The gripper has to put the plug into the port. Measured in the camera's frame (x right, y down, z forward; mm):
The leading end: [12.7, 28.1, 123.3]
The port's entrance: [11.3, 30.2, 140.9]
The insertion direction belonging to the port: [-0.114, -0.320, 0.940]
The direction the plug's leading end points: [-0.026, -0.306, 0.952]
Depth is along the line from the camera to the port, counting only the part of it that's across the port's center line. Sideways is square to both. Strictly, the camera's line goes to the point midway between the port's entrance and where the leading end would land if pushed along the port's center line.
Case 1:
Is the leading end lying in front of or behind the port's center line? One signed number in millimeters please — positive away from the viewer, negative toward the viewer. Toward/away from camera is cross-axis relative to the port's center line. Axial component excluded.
-7

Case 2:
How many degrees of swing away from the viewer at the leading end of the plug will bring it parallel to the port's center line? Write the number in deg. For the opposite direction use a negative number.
-3

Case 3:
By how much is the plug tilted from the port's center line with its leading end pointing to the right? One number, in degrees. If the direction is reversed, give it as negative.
4
